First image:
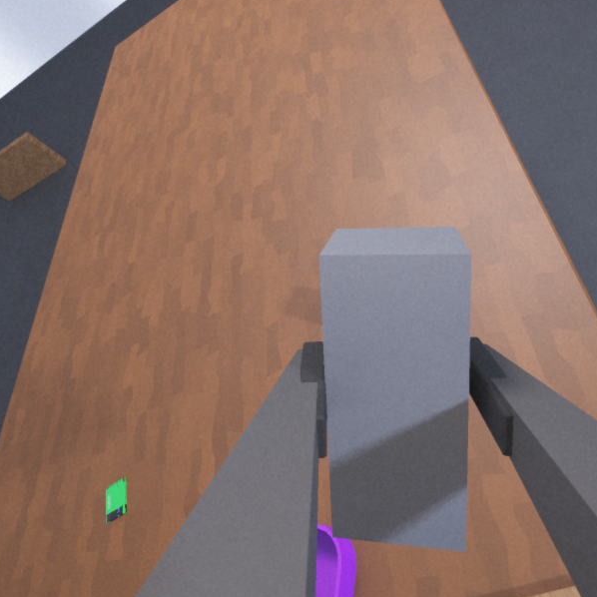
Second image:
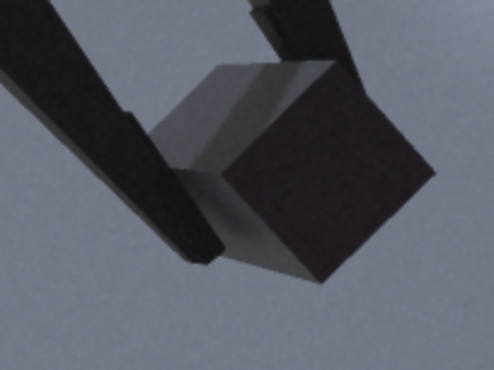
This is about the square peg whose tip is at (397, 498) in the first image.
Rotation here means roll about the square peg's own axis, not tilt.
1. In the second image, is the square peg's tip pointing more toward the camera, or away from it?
Toward

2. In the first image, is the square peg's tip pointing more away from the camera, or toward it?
Away

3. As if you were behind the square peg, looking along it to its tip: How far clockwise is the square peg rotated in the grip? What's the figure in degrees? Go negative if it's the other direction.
8
